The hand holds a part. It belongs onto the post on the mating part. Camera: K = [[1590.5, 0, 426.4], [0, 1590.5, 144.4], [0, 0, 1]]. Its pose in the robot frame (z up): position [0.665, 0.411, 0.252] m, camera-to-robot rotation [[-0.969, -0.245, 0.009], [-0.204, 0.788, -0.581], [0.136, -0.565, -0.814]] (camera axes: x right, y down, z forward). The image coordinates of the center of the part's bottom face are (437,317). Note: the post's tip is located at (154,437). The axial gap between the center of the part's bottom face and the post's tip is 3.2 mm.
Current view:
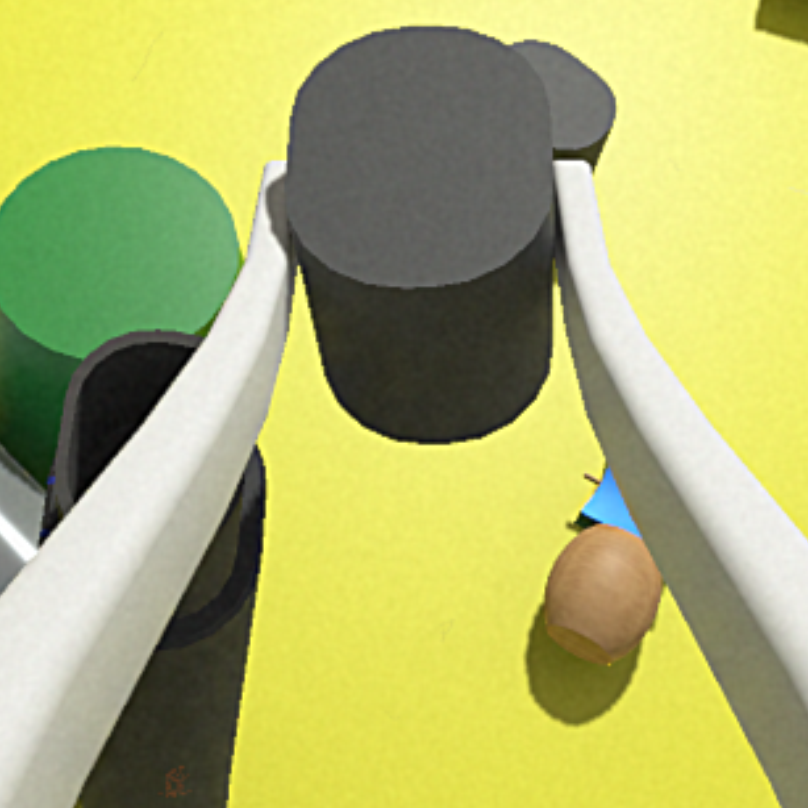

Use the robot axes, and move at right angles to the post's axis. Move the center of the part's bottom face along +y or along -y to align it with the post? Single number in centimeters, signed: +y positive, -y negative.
1.6
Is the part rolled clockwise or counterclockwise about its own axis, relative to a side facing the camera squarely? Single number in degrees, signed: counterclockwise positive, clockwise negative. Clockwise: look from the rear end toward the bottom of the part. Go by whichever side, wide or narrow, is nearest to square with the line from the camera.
-5
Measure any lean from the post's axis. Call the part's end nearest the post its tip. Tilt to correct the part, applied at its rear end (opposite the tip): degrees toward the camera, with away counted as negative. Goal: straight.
2°
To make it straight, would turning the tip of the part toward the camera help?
No
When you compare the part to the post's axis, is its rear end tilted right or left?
Left
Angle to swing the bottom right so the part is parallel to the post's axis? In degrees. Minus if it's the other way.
-12
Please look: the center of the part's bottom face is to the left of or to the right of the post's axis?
Right
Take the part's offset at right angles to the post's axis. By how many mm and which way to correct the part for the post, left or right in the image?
23 mm left
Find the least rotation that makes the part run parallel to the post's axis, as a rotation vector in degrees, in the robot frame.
[0, -12, 0]
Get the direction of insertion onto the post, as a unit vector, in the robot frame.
[0.00, 0.00, -1.00]
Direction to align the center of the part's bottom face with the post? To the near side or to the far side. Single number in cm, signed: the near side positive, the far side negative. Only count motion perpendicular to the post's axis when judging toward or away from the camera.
1.4
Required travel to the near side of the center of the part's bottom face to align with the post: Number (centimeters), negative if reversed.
1.4
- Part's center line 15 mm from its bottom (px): (427,223)
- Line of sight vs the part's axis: 31 degrees
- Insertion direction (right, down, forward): [-0.14, 0.57, 0.81]
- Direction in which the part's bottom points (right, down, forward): [0.06, 0.61, 0.79]
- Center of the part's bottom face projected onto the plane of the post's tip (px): (432,334)
